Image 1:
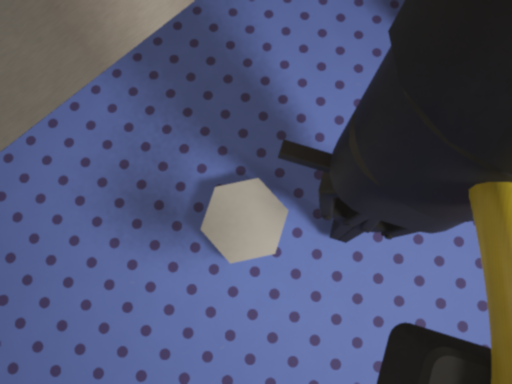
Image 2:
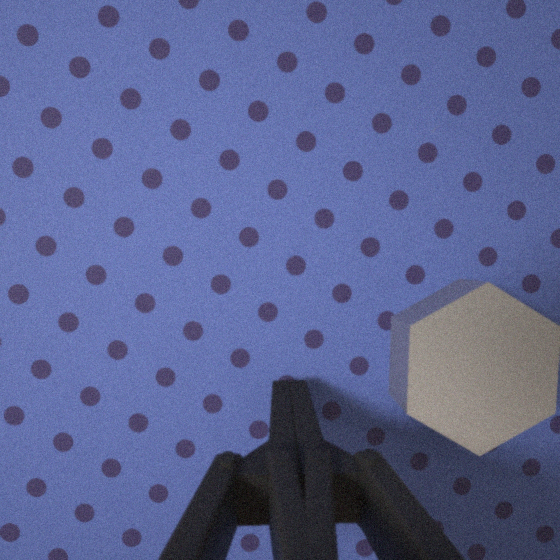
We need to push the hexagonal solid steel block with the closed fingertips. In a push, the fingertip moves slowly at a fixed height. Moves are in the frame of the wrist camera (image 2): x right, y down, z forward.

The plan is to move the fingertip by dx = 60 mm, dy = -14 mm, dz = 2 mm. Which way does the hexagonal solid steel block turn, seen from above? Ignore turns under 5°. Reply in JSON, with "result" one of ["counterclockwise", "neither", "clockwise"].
{"result": "neither"}
